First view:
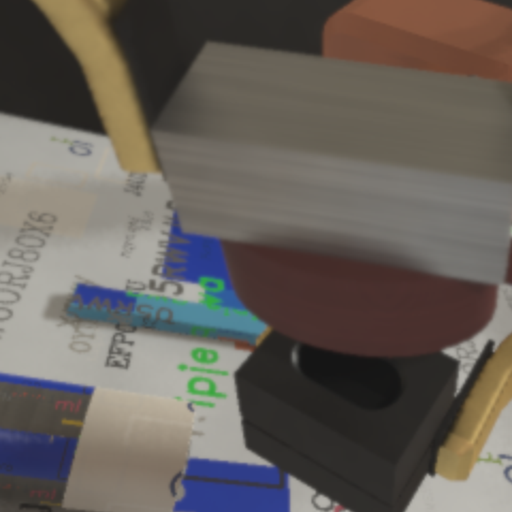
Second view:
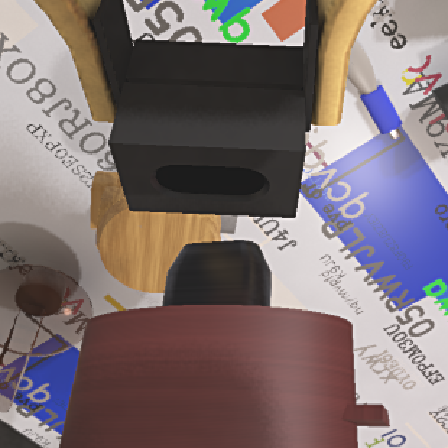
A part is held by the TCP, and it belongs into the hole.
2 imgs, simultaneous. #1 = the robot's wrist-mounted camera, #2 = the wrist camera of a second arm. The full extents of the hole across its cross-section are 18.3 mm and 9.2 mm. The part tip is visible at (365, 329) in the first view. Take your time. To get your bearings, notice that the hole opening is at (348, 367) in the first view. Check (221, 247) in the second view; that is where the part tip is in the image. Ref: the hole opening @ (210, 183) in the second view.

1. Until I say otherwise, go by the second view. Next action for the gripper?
Tilt the part's tail end 5° nearer to the camera, pivoting on its tip. Roll it 18° clockwise, as seen from its tail end. Move the part 2.7 mm to the left. Then guide it straight in.

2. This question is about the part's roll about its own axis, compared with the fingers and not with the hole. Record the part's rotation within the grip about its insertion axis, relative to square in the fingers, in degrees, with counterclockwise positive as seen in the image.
-9°

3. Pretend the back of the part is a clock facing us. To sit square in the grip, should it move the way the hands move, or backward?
It should move backward, 9°.
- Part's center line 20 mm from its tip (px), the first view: (358, 247)
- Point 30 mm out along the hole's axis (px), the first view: (348, 240)
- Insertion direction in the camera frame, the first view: [-0.06, 0.77, 0.63]
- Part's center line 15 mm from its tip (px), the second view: (211, 355)
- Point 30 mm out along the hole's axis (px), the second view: (188, 381)
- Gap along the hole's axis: 11.4 mm
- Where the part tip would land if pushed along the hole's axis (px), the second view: (226, 183)
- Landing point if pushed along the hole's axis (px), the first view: (364, 372)
